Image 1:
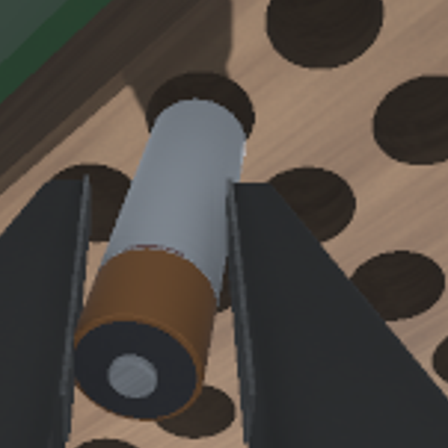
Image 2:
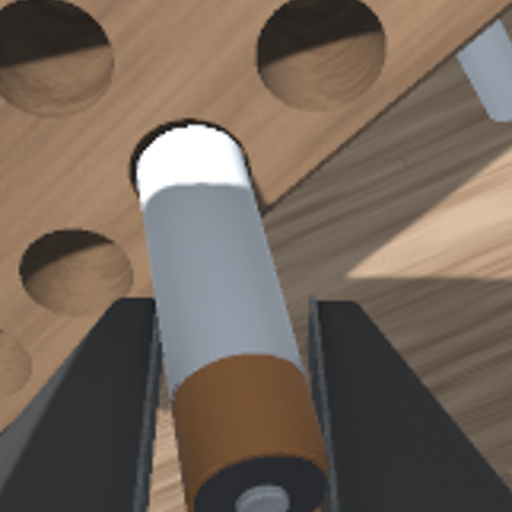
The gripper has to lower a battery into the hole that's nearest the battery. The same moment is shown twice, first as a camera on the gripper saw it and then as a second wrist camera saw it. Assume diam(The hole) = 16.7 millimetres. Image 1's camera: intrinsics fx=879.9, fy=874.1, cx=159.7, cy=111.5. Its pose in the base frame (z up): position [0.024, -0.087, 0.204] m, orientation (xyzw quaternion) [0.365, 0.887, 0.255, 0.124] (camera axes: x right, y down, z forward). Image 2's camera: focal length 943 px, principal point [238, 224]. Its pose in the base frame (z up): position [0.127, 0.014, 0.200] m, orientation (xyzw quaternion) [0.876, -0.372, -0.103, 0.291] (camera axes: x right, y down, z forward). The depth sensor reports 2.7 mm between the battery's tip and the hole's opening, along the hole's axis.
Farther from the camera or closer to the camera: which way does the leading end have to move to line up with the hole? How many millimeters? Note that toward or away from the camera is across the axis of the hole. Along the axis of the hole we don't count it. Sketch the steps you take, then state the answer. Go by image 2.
Image 2: leading end at [190, 169], hole at [189, 172]
Image 1: leading end at [198, 140], hole at [200, 118]
Let g be the gap along the axis, d the offset away from image 2's camera, and s the offset to the right in image 2
s ≈ 0.1 mm
In image 2 it looks -0.5 mm out along the axis: 0.54 g + 0.84 d = -0.5
In image 1 it looks 3.3 mm out along the axis: 0.55 g - 0.83 d - 0.06 s = 3.3
Solving: g = 2.6 mm, d = -2.3 mm
Answer: farther, 2.3 mm

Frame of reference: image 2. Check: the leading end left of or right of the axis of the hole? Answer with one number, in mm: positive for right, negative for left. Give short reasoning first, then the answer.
Leading end at [190, 169], hole at [189, 172]
Gap along the axis ≈ 2.7 mm
Pushed straight in, it lands at [190, 158]
Its miss has a component of 0.7 px right
Scale that way ≈ 7.36 px/mm
Offset = 0.7 / 7.36 = 0.1 mm
Answer: 0.1

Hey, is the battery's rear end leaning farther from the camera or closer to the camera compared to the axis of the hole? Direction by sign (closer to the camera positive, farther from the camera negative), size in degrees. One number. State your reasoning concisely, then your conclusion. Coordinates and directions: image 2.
Leading end at [190, 169]
50 mm back along its center line: [261, 498]
If it were straight, that would be at [187, 470]
The difference has a component of 34.7 px farther from the camera
At about 7.11 px/mm, that's 34.7 / 7.11 = 4.9 mm
Its rear end leans asin(4.9 / 50) = 6° that way, so its leading end points closer to the camera
Answer: -6

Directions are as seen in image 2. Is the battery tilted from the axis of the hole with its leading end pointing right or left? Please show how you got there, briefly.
Leading end at [190, 169]
50 mm back along its center line: [261, 498]
If it were straight, that would be at [187, 470]
The difference has a component of 75.8 px right
At about 10.85 px/mm, that's 75.8 / 10.85 = 7.0 mm
Its rear end leans asin(7.0 / 50) = 8° that way, so its leading end points left
Answer: left

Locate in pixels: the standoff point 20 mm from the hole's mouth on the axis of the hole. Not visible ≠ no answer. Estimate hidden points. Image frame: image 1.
[200, 200]

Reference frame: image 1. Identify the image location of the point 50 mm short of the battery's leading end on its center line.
[133, 372]

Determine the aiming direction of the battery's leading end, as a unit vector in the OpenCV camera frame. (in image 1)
[0.17, -0.45, 0.88]

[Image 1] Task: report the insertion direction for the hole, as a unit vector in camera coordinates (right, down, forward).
[0.03, -0.54, 0.84]

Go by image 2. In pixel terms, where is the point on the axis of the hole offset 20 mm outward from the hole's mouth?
[188, 263]

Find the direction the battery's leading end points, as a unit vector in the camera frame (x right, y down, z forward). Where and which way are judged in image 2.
[-0.17, -0.66, 0.73]

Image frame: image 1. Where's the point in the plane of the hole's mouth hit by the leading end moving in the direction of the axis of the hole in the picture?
[198, 130]
